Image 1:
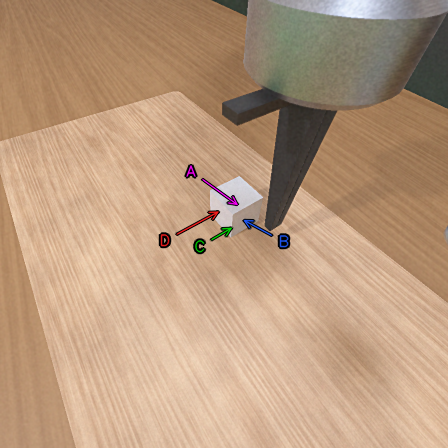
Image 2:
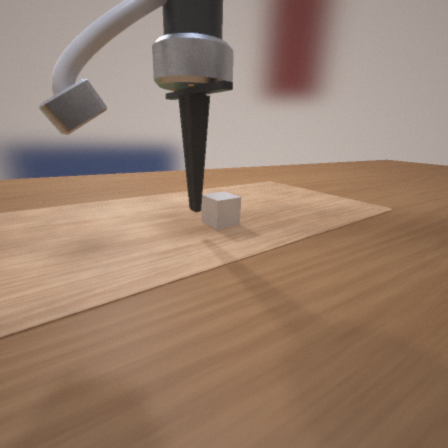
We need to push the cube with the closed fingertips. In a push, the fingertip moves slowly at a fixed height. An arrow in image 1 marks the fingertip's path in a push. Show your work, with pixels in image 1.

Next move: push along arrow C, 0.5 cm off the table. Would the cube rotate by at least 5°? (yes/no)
Center of mass: (235, 206)
Path: (211, 239) to (231, 228)
Looking along the push, its line passes 1.1 cm right of the center of mass.
Pushing on the right turns it counterclockwise.
Answer: yes
